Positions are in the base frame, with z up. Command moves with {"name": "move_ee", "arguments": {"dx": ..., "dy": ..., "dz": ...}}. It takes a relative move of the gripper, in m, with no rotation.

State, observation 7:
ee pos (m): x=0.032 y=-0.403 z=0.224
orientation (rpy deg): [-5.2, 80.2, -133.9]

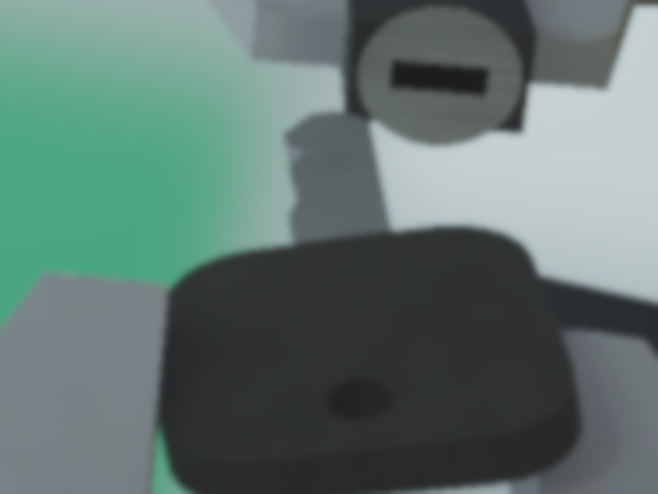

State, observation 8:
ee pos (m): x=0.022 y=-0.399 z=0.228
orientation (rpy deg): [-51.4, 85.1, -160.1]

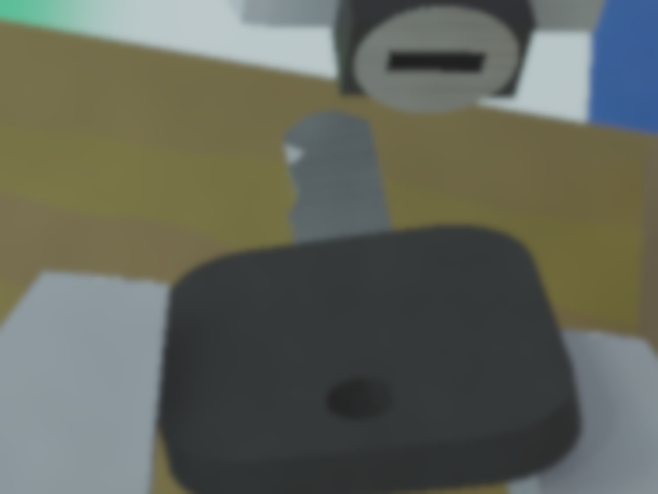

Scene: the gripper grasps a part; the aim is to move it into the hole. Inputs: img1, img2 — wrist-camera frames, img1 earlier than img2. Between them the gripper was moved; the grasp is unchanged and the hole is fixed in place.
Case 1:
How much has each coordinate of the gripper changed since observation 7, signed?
x=-0.010 y=0.004 z=0.004
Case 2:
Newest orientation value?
[-51.4, 85.1, -160.1]
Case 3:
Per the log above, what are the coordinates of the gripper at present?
x=0.022 y=-0.399 z=0.228
